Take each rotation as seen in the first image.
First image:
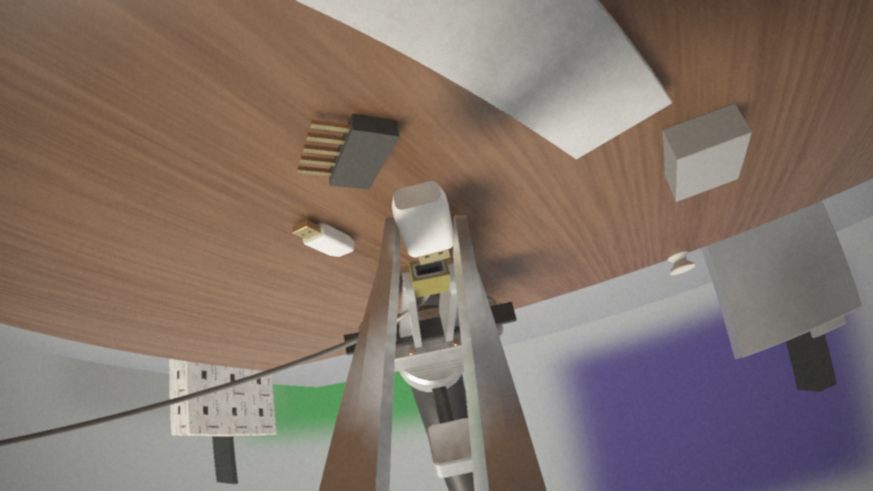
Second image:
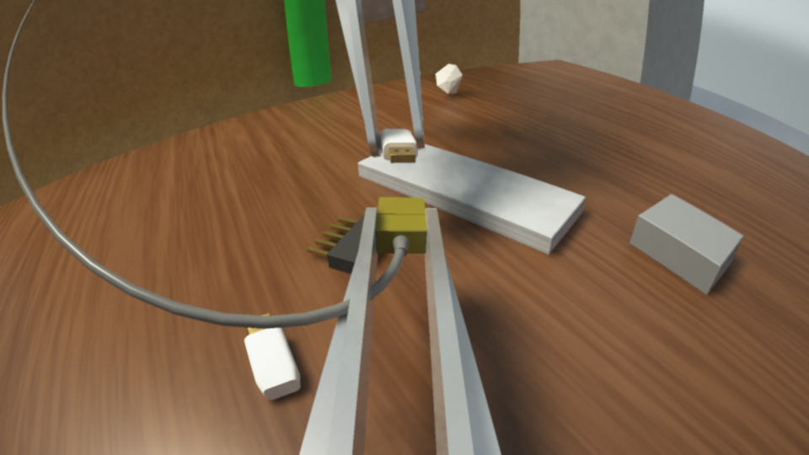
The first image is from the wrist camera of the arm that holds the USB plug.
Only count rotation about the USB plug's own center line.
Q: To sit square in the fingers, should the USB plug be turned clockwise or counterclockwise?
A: Clockwise
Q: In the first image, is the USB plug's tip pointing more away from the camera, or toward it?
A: Away
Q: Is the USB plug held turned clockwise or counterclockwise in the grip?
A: Counterclockwise
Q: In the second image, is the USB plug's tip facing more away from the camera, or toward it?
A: Toward
